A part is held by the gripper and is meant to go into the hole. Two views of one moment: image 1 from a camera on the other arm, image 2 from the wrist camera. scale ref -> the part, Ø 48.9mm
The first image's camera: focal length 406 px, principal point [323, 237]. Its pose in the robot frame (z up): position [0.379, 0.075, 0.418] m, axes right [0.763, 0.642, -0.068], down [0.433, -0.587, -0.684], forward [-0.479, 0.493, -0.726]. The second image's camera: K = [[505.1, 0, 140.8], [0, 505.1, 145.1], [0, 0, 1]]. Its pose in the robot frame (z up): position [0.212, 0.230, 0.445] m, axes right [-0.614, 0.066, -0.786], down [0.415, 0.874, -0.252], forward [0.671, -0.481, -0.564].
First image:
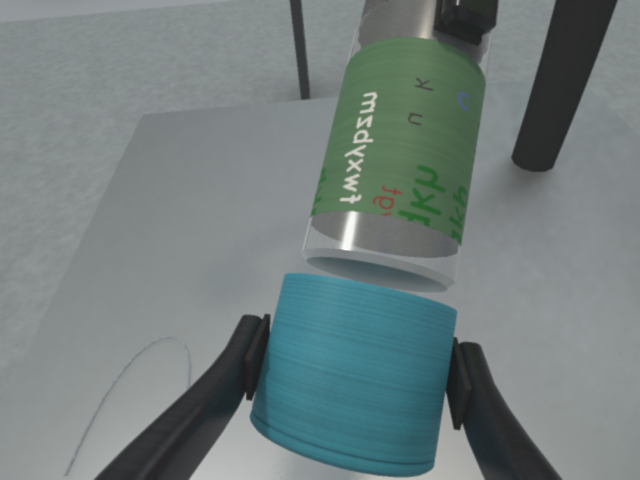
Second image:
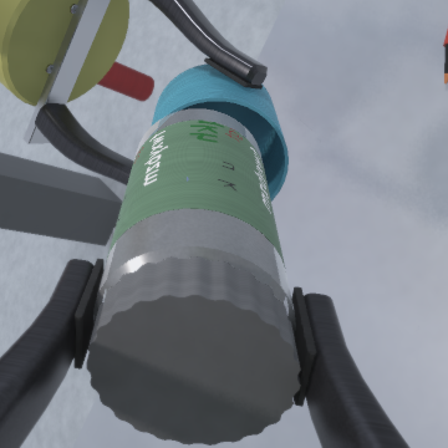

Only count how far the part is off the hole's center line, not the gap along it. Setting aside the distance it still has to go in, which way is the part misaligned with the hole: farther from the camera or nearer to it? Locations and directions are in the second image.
Nearer
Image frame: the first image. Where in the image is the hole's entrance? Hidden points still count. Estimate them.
[368, 294]
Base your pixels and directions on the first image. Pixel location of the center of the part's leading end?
[374, 276]
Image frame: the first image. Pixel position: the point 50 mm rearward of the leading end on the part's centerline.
[402, 135]
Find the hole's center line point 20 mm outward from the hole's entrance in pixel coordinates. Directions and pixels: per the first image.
[379, 237]
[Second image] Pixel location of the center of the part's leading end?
[197, 164]
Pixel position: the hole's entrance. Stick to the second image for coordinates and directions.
[215, 164]
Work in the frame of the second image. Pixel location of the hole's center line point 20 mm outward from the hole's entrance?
[216, 190]
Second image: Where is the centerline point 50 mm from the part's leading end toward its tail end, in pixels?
[195, 242]
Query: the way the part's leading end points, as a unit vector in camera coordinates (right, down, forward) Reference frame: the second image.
[0.11, -0.44, 0.89]
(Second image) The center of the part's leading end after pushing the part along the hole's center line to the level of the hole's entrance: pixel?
[197, 158]
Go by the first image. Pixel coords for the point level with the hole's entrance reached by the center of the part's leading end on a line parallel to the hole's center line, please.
[371, 292]
